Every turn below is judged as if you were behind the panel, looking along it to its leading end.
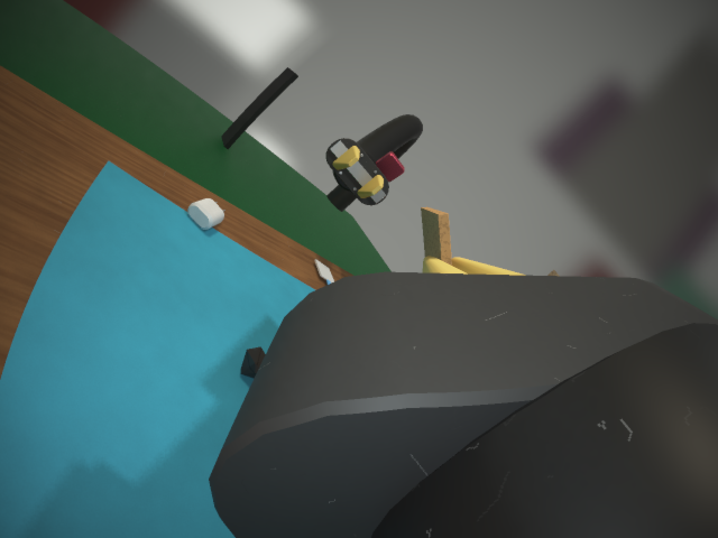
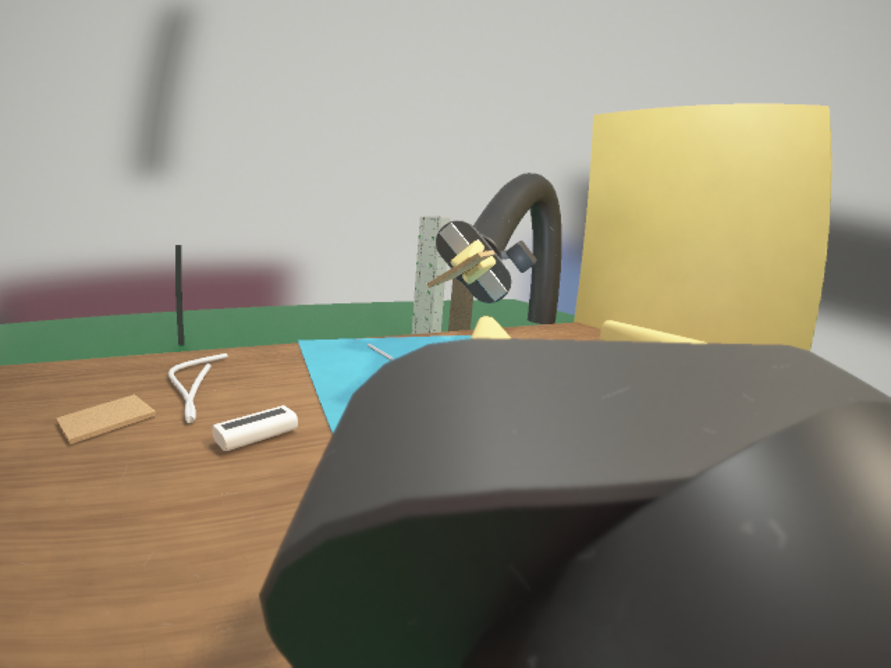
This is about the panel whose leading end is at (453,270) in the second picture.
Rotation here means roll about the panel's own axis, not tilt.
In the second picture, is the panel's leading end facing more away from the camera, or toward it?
Toward
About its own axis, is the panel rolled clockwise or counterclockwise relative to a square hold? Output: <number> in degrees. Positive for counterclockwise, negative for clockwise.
+8
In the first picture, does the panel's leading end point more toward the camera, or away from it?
Away
